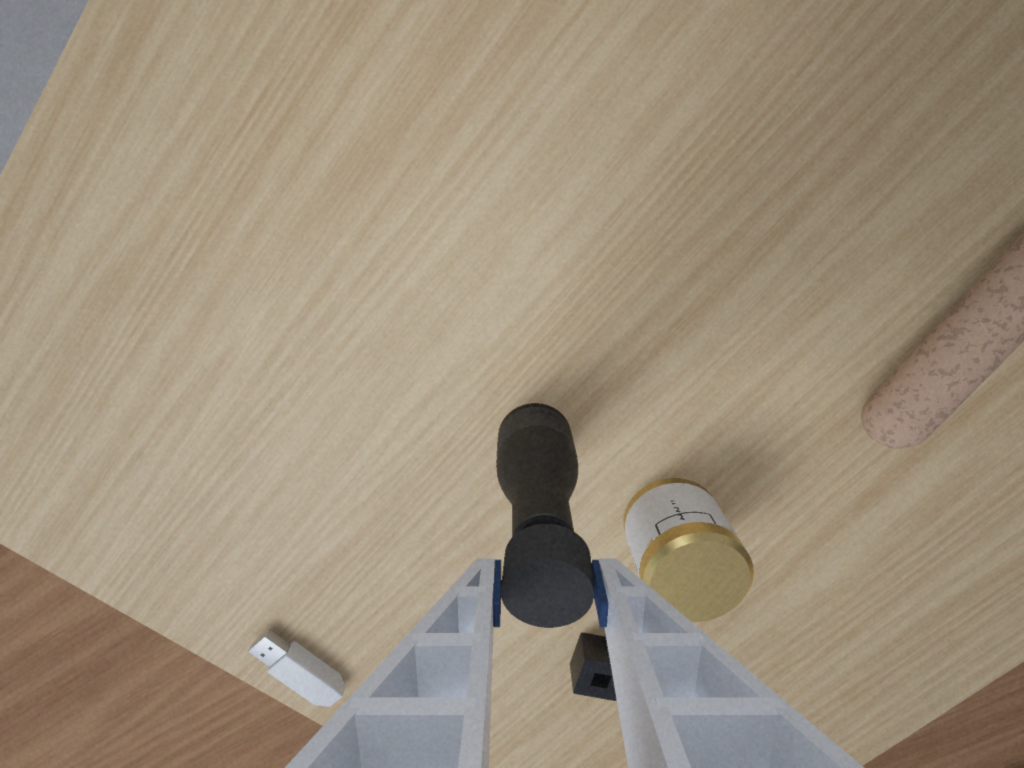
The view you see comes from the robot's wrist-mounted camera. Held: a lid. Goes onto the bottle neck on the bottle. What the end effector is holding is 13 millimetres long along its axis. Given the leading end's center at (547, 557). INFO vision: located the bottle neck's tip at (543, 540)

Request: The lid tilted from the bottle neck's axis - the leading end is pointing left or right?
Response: right

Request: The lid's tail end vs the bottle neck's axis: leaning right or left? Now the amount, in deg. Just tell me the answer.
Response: 4 deg left

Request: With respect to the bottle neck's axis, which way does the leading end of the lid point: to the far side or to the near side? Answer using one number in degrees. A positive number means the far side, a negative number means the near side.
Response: -5

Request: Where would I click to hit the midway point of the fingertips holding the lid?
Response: (546, 570)

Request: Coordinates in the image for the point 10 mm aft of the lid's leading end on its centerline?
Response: (547, 586)

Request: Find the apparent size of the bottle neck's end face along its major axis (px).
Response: 63

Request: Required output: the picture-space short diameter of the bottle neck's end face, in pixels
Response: 53

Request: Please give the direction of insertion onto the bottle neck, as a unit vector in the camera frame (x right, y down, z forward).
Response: [0.00, -0.35, 0.94]

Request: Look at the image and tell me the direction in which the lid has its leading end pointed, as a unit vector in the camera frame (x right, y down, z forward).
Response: [0.07, -0.43, 0.90]

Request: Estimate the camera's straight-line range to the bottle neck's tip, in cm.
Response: 15.4 cm

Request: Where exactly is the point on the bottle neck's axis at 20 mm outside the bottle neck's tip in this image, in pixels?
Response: (548, 593)

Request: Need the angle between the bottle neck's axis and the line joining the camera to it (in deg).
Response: 36

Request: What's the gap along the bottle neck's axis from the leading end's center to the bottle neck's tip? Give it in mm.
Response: 6 mm

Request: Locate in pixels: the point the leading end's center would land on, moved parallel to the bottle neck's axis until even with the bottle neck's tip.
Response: (546, 542)
